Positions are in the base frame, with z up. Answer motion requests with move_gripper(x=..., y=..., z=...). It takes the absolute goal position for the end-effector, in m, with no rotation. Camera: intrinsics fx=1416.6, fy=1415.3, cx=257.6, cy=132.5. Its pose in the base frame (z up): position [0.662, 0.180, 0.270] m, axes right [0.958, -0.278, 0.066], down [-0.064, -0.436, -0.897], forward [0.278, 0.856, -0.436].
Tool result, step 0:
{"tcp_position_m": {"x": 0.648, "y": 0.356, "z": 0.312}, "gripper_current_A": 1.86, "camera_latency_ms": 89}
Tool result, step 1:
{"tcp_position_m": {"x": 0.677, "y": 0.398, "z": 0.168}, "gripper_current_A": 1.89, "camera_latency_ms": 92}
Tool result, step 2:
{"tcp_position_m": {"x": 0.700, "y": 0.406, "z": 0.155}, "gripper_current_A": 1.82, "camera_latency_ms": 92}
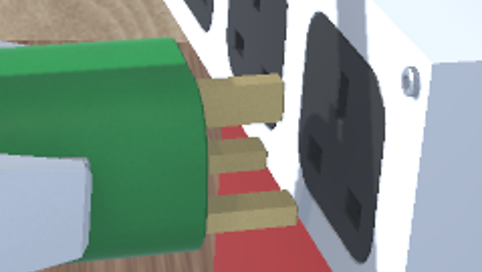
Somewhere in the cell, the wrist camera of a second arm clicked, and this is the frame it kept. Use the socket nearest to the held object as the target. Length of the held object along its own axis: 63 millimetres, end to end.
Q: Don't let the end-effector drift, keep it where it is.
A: move_gripper(x=0.700, y=0.406, z=0.155)
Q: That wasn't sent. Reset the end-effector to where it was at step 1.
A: move_gripper(x=0.677, y=0.398, z=0.168)
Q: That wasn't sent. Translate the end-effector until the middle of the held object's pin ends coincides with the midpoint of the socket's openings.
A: move_gripper(x=0.709, y=0.400, z=0.157)
